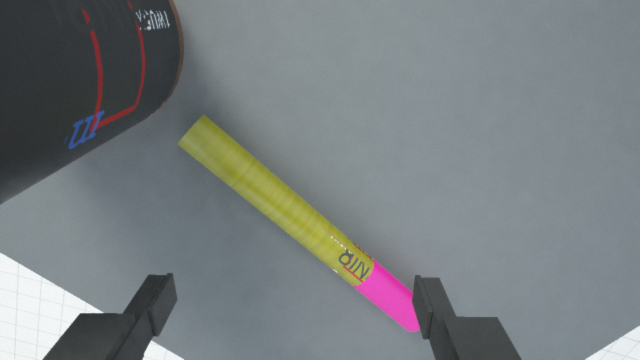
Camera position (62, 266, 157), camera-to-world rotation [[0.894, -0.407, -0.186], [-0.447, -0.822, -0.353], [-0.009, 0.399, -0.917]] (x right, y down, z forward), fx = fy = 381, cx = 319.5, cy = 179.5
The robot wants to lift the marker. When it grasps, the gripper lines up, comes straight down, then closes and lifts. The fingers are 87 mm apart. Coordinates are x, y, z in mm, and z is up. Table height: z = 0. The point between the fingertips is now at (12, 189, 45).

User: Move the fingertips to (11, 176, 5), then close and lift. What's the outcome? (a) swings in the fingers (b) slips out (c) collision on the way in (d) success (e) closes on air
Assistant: d

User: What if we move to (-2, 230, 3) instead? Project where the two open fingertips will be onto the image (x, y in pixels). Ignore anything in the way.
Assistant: (129, 166) and (328, 168)

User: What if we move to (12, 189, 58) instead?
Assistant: (161, 311) and (421, 313)

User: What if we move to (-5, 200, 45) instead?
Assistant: (119, 281) and (357, 283)

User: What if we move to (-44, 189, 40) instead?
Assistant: (67, 326) and (281, 328)
